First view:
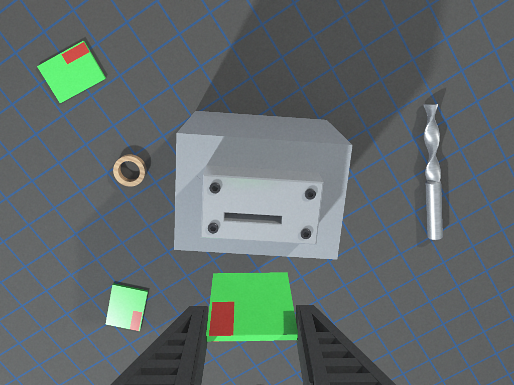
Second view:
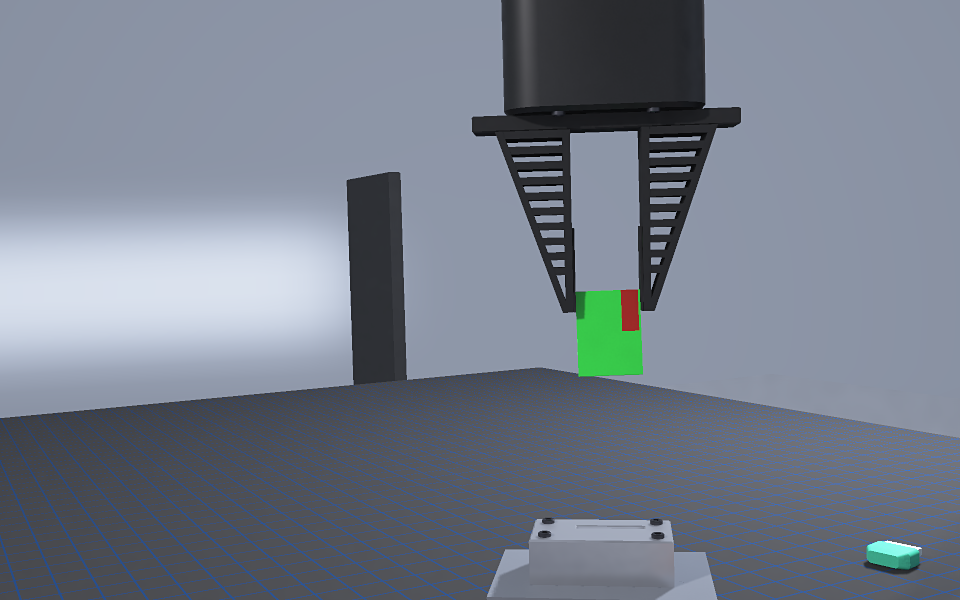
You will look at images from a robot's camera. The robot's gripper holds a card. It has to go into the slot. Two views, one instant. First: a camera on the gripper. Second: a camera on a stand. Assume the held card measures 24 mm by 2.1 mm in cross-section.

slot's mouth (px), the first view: (253, 218)
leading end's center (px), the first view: (250, 275)
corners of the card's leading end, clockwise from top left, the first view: (213, 273), (287, 272), (287, 277), (213, 278)
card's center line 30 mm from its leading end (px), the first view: (252, 333)
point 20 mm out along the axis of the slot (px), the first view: (253, 235)
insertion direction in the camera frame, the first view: [-0.01, -0.30, 0.96]
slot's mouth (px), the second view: (610, 527)
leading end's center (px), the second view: (610, 375)
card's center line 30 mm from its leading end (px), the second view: (607, 295)
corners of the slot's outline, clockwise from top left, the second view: (576, 525), (644, 526), (644, 528), (576, 528)
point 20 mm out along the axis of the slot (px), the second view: (609, 475)
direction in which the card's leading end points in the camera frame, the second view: [0.04, 1.00, 0.00]
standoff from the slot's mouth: 58 mm
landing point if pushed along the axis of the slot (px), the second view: (613, 528)
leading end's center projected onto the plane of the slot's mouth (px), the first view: (250, 214)

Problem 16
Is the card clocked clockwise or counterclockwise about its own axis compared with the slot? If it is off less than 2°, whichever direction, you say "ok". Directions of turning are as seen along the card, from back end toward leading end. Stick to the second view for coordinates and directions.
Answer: counterclockwise

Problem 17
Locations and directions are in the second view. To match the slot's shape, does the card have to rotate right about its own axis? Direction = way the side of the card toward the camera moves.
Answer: no

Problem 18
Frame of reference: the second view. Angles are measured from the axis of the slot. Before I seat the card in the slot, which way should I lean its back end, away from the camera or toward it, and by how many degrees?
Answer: Toward the camera, by 3 degrees.

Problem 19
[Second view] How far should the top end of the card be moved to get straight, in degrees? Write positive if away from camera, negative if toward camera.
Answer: -3°

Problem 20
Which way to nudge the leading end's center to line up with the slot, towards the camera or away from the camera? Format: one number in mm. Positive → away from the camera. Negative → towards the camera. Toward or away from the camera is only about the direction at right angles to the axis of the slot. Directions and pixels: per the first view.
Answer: 2

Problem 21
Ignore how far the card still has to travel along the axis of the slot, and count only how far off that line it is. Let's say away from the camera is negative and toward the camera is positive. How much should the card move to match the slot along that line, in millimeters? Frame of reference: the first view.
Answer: -2 mm
